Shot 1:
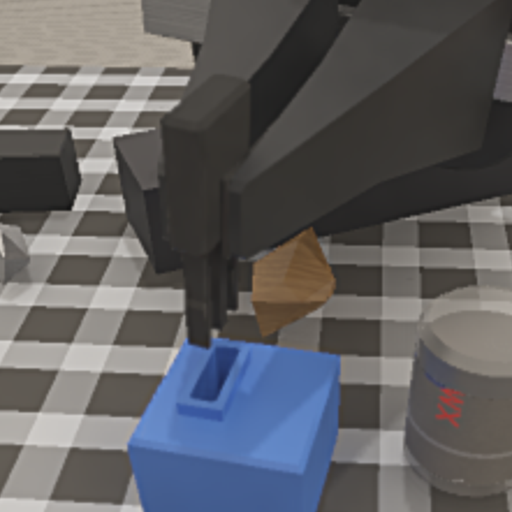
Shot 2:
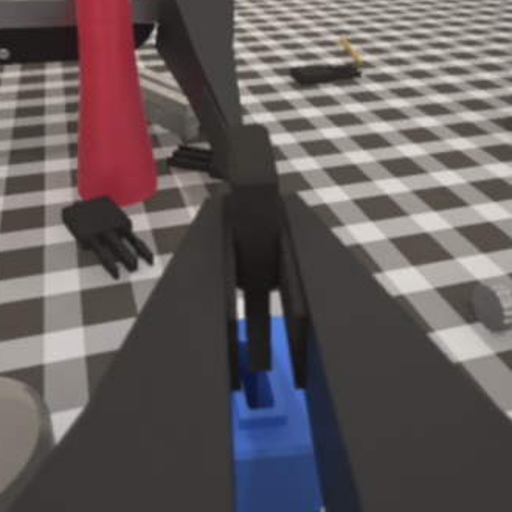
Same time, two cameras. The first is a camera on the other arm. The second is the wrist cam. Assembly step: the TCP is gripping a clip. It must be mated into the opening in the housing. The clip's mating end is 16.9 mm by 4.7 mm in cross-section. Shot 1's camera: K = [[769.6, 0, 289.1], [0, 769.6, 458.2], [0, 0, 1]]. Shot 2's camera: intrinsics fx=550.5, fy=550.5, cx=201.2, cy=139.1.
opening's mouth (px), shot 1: x=215, y=372
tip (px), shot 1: x=213, y=325
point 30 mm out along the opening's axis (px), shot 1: x=201, y=245
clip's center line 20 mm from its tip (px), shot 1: x=211, y=236
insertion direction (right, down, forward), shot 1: [0.02, 0.70, 0.72]
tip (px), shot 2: x=257, y=341
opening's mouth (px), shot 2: x=253, y=372
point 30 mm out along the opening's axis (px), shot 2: x=259, y=261
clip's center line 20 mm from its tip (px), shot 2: x=254, y=264
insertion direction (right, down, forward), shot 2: [0.00, 0.90, 0.44]
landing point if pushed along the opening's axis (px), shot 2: x=255, y=379
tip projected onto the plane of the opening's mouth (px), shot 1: x=218, y=367
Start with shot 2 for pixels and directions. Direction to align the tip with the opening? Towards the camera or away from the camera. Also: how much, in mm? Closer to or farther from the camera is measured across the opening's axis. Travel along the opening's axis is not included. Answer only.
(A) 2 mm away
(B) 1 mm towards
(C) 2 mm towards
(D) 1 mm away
A
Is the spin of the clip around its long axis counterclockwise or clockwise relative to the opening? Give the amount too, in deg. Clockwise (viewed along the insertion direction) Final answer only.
clockwise, 6 degrees
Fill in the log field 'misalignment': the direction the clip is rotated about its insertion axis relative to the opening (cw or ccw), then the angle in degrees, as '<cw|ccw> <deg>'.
cw 6
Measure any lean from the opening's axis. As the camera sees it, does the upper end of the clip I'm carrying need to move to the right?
Yes
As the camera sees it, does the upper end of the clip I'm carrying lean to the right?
No
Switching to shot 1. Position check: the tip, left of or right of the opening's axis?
right
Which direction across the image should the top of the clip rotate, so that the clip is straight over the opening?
Left
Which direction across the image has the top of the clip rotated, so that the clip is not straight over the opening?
Right
